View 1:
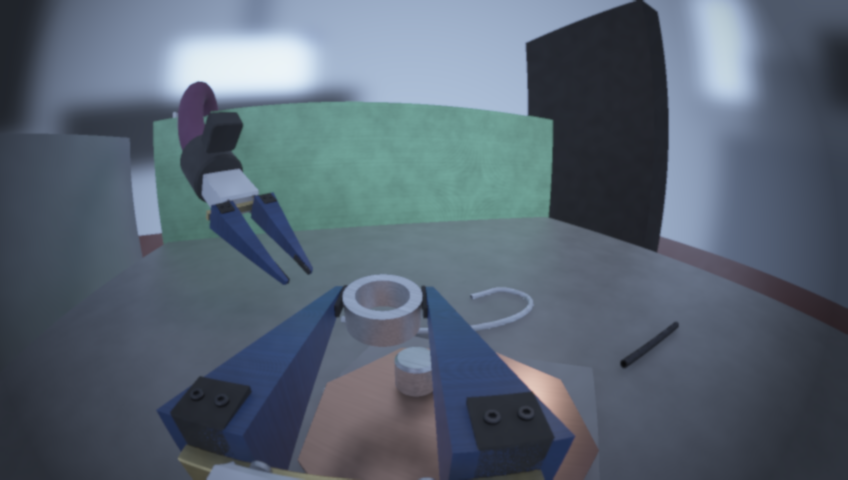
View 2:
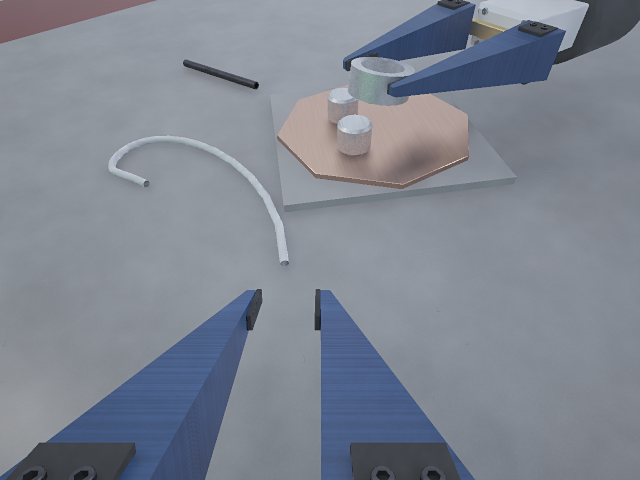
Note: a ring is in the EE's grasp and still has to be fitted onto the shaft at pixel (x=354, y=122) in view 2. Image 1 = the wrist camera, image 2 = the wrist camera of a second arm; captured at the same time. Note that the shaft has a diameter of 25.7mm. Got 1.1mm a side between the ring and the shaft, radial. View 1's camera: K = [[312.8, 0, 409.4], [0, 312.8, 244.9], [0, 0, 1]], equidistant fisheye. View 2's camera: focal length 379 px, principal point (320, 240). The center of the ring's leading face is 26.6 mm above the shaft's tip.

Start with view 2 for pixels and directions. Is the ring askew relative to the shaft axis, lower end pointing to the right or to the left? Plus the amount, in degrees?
left, 6.2°
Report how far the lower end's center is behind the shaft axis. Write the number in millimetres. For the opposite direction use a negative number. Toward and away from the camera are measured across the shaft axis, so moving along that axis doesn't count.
-11.2
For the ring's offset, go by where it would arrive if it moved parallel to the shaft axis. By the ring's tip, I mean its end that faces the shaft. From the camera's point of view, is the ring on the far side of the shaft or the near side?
The near side
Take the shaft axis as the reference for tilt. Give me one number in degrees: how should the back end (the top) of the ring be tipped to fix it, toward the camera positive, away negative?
+7.0°
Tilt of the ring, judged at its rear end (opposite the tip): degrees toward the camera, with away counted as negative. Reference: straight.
-7.0°
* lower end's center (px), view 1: (383, 321)
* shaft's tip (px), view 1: (416, 357)
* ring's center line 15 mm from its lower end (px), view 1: (382, 298)
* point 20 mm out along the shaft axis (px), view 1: (416, 328)
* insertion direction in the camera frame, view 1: [0.00, 0.96, 0.27]
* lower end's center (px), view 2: (377, 94)
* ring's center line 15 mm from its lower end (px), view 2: (382, 70)
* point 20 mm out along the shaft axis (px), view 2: (355, 95)
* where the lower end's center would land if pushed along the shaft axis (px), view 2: (375, 130)
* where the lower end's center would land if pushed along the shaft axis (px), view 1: (385, 361)
